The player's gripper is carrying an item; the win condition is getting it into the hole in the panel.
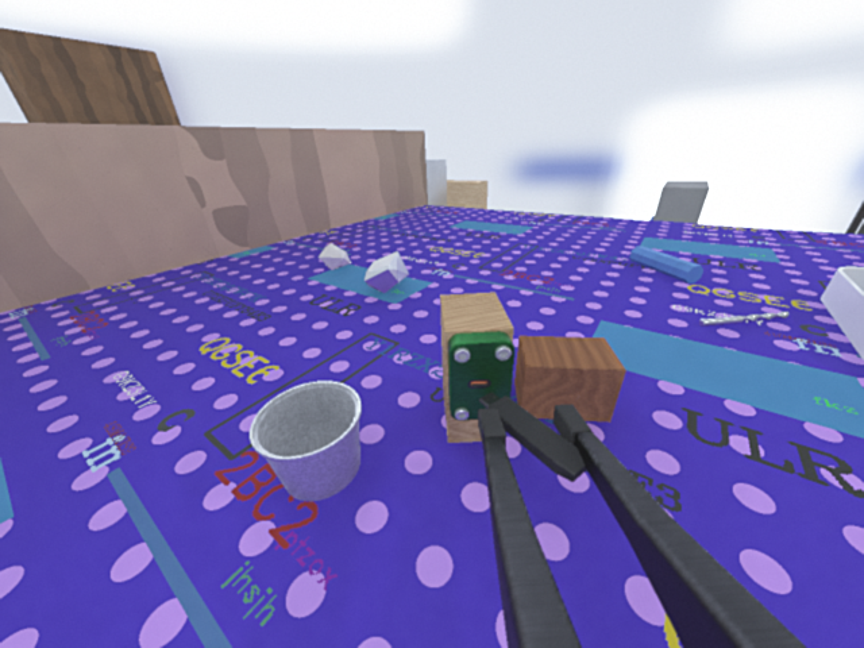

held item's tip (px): (485, 396)
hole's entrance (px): (479, 383)
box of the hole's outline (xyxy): [469, 381, 488, 386]
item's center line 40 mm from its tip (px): (562, 457)
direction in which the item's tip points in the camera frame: [-0.57, -0.38, 0.73]
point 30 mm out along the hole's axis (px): (492, 436)
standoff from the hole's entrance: 2 mm
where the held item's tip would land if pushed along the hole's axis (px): (484, 393)
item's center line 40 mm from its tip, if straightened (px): (506, 476)
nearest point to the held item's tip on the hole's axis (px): (480, 387)
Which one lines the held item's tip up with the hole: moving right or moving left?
left
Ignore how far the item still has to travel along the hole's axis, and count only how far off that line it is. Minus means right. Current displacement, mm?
-1 mm
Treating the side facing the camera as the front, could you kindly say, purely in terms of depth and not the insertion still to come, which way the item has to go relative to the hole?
Toward the front
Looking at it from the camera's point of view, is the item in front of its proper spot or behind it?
behind
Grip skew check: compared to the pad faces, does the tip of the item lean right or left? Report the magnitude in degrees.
left, 32.7 degrees
